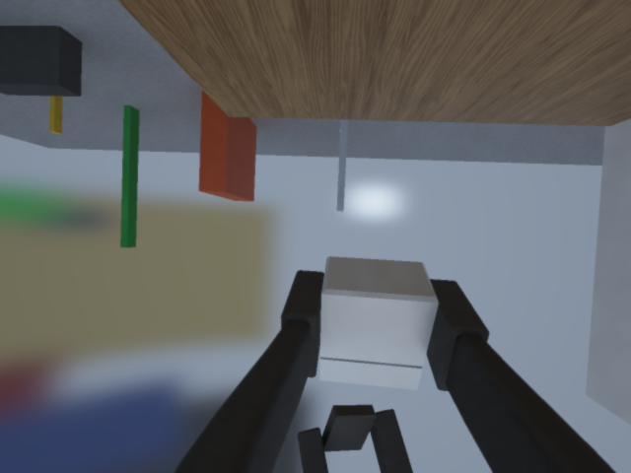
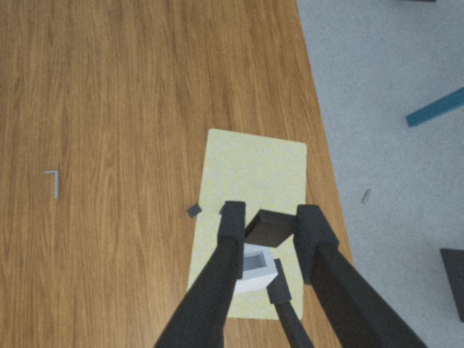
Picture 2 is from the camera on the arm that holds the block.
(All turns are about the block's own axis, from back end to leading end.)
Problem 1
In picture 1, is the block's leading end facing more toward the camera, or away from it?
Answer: toward
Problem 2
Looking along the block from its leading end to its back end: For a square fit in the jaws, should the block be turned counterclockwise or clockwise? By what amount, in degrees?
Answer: 2° counterclockwise
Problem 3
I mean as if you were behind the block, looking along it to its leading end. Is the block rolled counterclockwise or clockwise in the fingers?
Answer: counterclockwise
